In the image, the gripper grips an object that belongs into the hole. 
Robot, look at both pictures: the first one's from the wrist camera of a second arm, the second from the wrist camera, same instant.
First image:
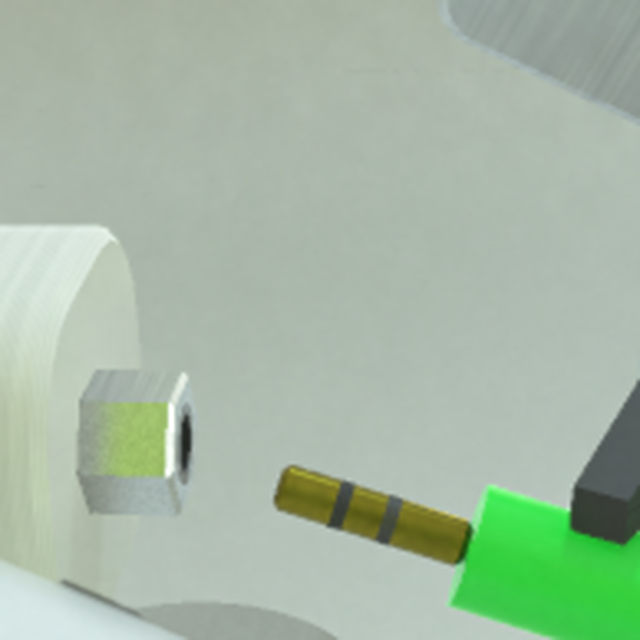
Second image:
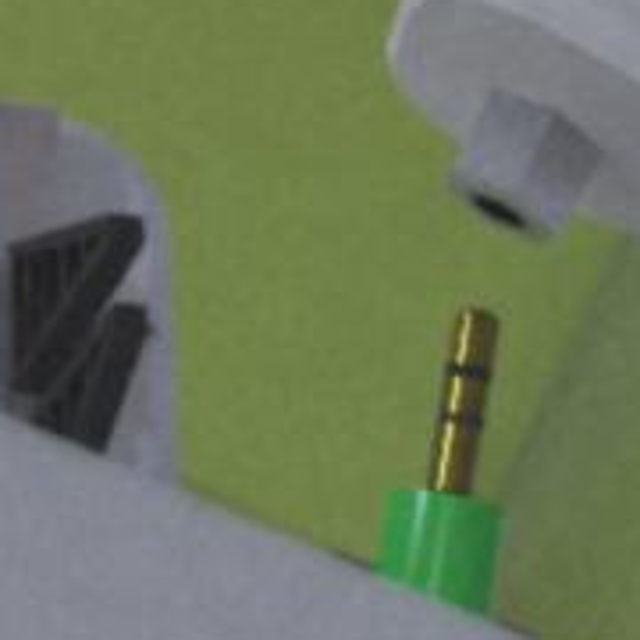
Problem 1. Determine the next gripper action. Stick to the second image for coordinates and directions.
Swing the object's back end 18.3° to the left, pivoting on its tip. Move the object 2 mm to the left and 2 mm toward the viewer. Then push it straight in.
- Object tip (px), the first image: (277, 485)
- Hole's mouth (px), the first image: (185, 444)
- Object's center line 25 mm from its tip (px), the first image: (619, 593)
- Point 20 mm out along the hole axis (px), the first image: (466, 451)
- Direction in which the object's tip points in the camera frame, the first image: [-0.95, -0.31, 0.10]
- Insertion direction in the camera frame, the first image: [-0.96, -0.04, 0.27]
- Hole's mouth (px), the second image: (499, 211)
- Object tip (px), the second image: (478, 312)
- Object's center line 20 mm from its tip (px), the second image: (434, 578)
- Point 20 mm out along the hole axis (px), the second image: (371, 452)
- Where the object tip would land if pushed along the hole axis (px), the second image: (521, 231)
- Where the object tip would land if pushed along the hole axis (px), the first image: (182, 482)

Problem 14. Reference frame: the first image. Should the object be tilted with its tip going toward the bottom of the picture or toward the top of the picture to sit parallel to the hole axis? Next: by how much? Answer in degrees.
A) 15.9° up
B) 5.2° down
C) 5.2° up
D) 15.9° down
D

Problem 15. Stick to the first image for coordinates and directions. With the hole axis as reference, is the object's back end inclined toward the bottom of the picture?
Yes
